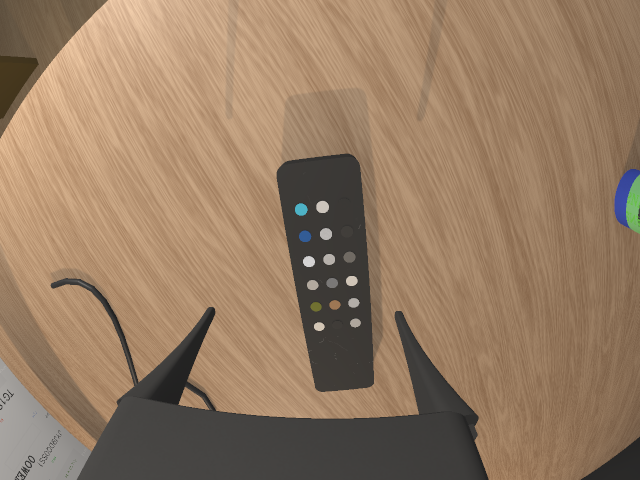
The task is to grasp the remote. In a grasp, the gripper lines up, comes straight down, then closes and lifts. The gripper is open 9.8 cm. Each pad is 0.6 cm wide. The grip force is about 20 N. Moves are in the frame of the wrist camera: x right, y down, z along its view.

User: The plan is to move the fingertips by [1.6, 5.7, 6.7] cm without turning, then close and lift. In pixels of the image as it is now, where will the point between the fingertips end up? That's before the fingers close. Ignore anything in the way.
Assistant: [329, 364]

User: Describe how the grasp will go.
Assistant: It's held firmly, and lifts cleanly.

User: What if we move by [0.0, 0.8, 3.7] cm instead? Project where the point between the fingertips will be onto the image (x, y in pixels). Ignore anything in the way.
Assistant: [307, 313]

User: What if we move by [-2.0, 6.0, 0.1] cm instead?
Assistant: [270, 410]

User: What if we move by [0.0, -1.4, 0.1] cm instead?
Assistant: [303, 288]
